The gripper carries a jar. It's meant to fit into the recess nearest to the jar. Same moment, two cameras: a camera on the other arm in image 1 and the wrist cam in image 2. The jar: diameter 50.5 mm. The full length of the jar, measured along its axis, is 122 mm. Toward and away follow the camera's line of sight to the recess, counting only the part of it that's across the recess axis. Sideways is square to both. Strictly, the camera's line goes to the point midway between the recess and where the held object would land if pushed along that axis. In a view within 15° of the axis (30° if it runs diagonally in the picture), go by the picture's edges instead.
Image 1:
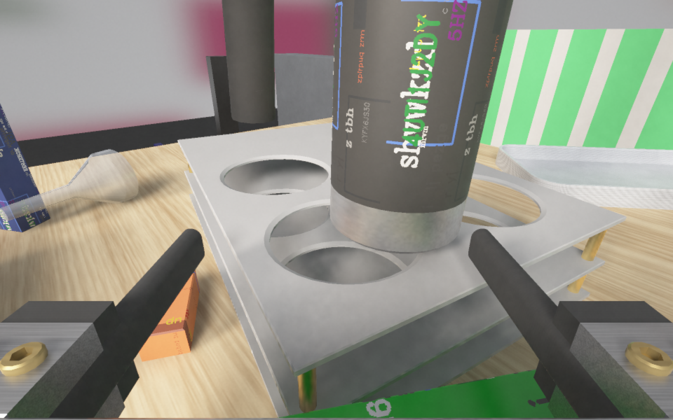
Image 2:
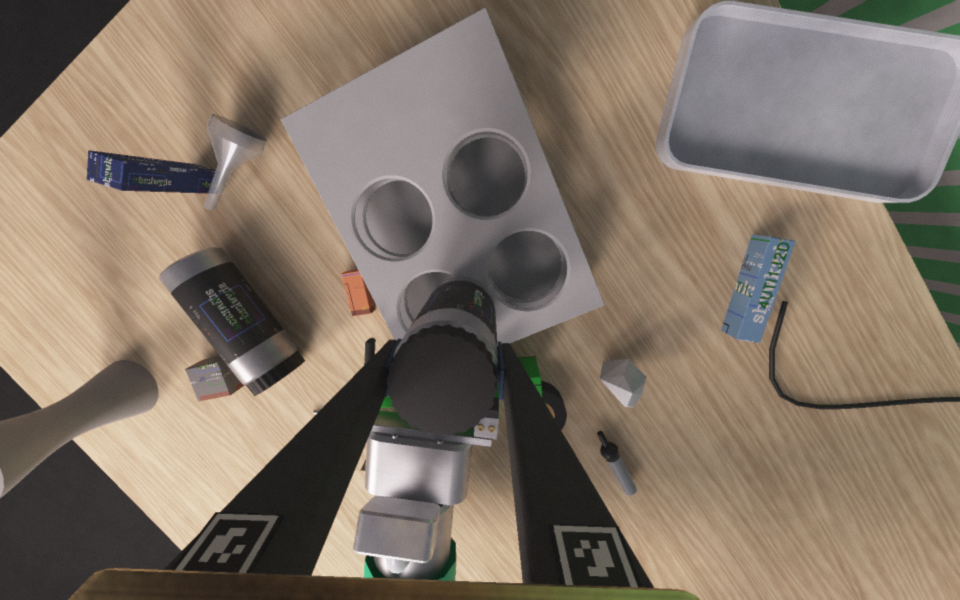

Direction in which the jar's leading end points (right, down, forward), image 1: [-0.03, 0.89, 0.45]

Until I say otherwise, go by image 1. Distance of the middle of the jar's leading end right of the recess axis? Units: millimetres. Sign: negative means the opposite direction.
18.6

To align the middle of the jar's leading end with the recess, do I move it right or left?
Left
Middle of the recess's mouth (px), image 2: [436, 309]
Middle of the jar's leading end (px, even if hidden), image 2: [461, 308]
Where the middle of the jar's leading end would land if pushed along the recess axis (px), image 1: [391, 228]
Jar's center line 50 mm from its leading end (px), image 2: [455, 330]
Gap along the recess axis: 3.5 mm
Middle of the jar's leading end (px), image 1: [392, 220]

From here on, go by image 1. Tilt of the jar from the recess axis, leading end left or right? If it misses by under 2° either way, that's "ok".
ok
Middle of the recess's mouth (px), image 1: [344, 232]
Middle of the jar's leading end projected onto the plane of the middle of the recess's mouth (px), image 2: [462, 307]
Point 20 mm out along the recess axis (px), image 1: [346, 185]

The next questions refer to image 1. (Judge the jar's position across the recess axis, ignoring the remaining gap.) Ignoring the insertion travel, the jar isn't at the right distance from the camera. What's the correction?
Bring it closer to the camera.

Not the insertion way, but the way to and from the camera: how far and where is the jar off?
6.1 mm too far from the camera

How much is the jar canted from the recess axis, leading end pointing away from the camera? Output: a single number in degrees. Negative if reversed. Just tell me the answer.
-1
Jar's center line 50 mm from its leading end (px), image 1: [409, 88]
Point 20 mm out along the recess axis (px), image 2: [432, 317]
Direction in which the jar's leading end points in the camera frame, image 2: [0.04, -0.20, 0.98]

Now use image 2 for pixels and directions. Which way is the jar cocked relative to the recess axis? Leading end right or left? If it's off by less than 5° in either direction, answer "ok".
ok
